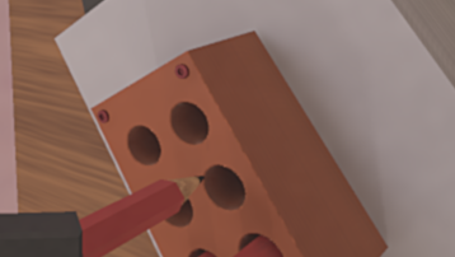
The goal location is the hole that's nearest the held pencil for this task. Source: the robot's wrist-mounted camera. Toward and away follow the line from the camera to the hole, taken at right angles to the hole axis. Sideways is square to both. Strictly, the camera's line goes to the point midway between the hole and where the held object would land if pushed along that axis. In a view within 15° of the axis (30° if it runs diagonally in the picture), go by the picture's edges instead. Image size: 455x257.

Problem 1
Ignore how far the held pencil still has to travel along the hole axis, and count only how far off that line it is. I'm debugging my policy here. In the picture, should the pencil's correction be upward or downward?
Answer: Downward

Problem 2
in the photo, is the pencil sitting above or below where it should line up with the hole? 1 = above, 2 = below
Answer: 1

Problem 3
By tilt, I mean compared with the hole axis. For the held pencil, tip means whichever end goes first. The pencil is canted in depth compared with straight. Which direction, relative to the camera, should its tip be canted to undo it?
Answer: Toward the camera

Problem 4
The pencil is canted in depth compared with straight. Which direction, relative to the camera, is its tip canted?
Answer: Away from the camera
